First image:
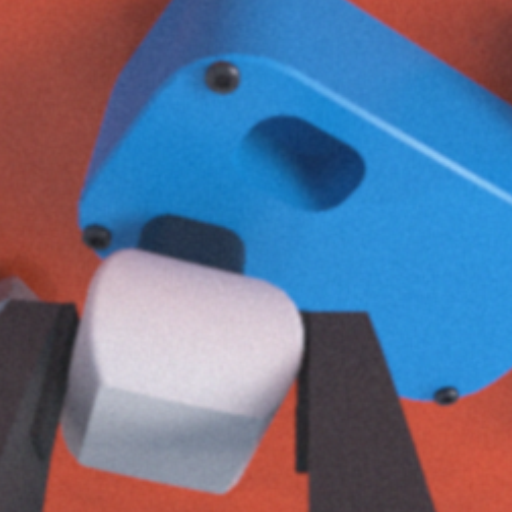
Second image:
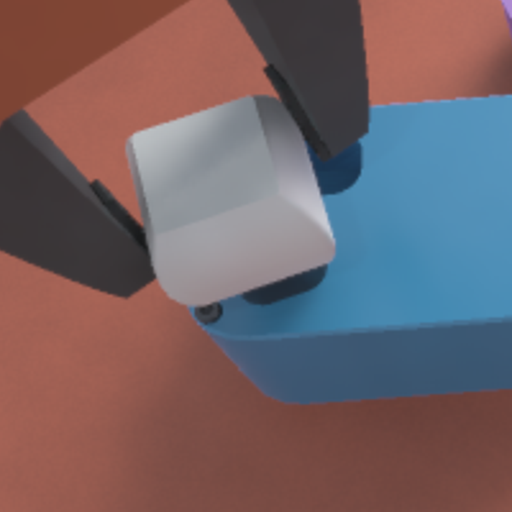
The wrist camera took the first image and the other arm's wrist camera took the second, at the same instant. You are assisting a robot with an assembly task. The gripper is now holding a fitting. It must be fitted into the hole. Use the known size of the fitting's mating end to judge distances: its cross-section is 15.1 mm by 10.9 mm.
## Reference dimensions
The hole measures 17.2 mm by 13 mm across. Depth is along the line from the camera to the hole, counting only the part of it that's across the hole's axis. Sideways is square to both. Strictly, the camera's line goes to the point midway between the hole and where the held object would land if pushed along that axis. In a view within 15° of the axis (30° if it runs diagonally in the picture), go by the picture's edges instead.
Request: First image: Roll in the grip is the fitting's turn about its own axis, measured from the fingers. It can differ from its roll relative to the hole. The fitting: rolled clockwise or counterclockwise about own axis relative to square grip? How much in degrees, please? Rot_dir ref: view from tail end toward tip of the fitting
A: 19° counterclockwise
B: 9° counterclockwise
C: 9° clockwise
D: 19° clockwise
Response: D

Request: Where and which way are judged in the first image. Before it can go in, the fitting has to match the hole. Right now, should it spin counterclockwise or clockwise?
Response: clockwise

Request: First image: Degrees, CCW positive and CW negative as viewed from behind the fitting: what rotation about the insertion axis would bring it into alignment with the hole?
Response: -17°

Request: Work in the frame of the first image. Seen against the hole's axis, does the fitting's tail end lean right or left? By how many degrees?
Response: 0°

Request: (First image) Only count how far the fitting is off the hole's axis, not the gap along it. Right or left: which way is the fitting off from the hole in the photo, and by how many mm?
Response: Left, 14 mm

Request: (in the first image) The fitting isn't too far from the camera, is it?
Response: Yes, it is.

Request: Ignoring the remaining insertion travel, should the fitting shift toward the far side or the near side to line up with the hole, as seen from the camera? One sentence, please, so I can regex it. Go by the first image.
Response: It should shift toward the near side.
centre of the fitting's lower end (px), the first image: (191, 245)
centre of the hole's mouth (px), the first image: (299, 165)
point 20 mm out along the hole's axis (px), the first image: (300, 275)
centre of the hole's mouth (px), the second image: (313, 164)
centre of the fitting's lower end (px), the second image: (282, 271)
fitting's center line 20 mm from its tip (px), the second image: (239, 211)
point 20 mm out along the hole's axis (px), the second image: (274, 97)
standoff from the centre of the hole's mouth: 0 mm
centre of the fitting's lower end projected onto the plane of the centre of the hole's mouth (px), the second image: (283, 272)
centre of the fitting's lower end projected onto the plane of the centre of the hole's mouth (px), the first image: (191, 245)

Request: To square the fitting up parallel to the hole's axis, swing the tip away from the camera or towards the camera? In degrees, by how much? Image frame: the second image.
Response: 0°
